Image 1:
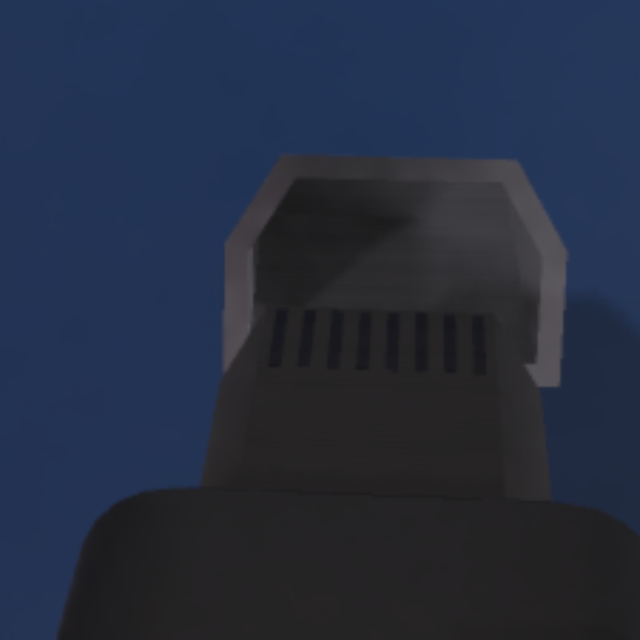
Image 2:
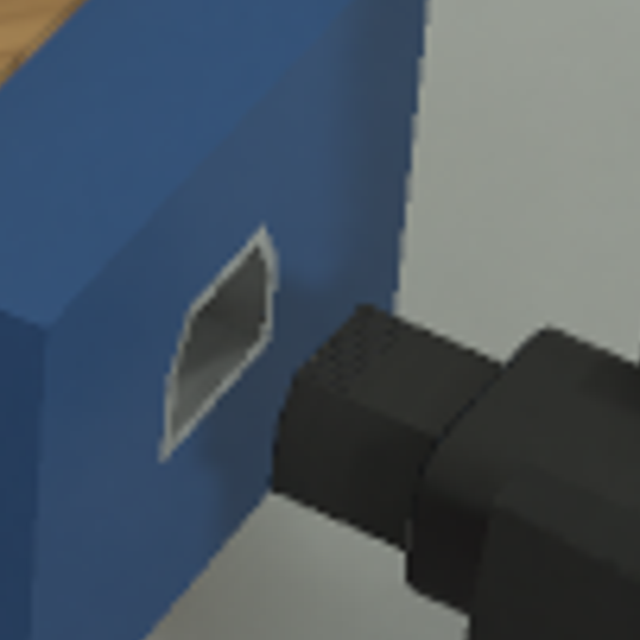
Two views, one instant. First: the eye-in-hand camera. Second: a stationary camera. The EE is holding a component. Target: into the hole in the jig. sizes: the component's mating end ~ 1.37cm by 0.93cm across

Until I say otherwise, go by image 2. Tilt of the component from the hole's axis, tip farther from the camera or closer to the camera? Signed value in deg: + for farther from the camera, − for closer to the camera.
+2
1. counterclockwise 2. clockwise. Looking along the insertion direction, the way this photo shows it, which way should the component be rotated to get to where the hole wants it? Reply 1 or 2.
2
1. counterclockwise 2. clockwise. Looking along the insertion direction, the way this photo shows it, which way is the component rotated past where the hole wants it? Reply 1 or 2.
1
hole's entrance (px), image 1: [395, 271]
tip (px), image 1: [379, 400]
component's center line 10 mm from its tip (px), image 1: [371, 593]
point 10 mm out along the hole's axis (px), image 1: [402, 415]
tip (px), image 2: [322, 387]
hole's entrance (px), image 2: [221, 334]
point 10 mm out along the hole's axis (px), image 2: [347, 382]
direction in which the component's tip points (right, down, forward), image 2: [-0.87, -0.41, 0.28]
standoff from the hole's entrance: 9 mm
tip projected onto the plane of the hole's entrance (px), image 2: [214, 346]
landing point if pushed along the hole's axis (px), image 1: [376, 279]
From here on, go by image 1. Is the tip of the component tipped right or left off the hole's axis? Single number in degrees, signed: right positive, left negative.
+3
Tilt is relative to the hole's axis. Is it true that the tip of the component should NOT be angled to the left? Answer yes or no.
no
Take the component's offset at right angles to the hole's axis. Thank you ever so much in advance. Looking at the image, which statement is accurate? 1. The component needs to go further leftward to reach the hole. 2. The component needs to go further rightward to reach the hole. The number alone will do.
2
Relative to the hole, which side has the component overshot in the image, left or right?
Left
